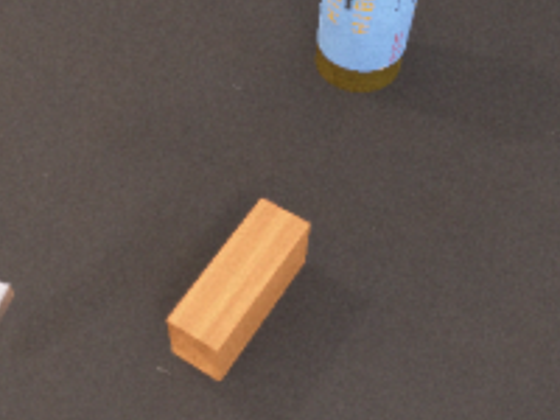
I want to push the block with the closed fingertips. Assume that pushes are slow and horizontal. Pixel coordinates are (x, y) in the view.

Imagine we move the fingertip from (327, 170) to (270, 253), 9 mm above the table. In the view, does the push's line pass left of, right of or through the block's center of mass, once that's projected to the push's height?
Through it

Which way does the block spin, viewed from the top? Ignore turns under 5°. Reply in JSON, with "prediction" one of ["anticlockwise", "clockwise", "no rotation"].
{"prediction": "no rotation"}
